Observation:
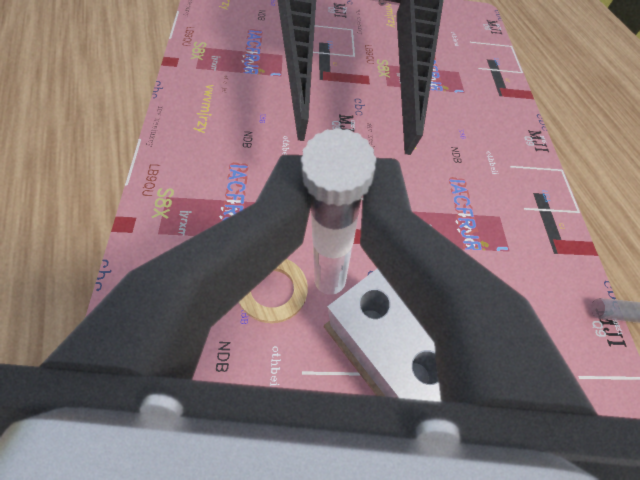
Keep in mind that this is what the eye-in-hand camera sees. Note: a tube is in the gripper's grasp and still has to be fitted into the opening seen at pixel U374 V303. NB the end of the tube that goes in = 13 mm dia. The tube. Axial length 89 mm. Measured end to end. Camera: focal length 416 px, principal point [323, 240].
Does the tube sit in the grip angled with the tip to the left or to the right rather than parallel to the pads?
left
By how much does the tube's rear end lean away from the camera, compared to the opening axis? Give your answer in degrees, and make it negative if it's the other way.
-1
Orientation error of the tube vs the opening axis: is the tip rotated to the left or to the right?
left
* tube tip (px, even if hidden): [330, 279]
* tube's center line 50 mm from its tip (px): [333, 230]
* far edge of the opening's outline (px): [375, 289]
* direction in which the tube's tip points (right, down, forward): [-0.01, 0.38, 0.92]
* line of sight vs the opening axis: 16 degrees
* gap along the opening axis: 30 mm
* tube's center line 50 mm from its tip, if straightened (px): [323, 227]
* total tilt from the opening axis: 4 degrees
